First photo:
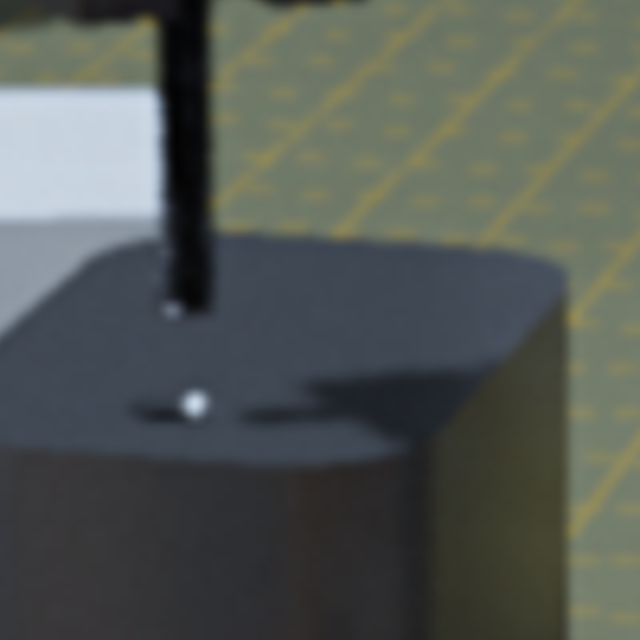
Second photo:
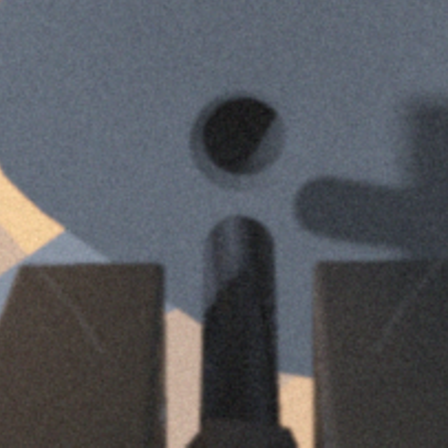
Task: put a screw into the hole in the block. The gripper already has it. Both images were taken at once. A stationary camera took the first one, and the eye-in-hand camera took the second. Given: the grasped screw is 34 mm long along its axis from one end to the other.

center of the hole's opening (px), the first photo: (174, 409)
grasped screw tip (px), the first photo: (186, 311)
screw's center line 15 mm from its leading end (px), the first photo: (184, 127)
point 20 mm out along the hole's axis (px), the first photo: (171, 167)
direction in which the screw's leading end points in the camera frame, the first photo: [0.00, 0.97, 0.26]
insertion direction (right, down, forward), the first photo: [0.00, 0.97, 0.26]
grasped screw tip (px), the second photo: (239, 246)
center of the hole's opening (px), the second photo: (244, 141)
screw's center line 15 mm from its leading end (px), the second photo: (239, 356)
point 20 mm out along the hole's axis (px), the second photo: (245, 269)
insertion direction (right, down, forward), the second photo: [-0.03, -0.24, 0.97]
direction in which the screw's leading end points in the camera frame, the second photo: [-0.03, -0.24, 0.97]
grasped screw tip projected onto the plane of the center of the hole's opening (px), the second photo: (238, 189)
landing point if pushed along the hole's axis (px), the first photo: (187, 421)
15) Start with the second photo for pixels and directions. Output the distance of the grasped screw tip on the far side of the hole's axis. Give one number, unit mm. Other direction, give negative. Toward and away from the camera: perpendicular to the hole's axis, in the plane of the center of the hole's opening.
4
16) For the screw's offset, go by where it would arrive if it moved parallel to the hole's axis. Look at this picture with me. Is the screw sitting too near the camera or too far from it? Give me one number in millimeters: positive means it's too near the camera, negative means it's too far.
-4 mm
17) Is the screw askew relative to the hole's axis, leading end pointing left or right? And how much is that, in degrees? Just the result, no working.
0°
